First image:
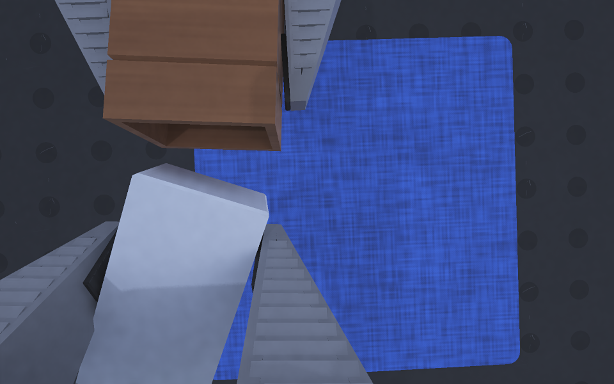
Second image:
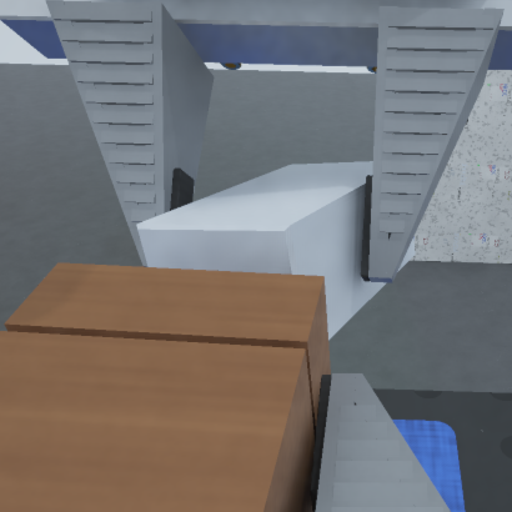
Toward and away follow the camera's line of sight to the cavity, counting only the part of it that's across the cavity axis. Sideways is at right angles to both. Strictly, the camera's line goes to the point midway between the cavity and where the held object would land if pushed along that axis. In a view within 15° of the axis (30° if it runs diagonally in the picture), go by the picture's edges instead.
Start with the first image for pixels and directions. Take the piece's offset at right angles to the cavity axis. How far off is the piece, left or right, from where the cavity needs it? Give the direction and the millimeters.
1.4 mm right

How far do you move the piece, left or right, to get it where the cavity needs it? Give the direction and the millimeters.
1.4 mm left

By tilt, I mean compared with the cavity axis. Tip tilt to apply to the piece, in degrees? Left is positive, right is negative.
+14°

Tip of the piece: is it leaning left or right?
Right.

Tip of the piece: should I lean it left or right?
Left.

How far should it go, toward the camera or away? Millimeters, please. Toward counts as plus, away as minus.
-1.5 mm

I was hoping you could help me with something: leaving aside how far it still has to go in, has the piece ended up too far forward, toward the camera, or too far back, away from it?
forward

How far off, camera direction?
1.5 mm too close to the camera.

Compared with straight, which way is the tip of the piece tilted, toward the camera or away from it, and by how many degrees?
Toward the camera, 17°

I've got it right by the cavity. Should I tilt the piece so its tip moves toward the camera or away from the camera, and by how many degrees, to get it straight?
Tip away from the camera, 17°
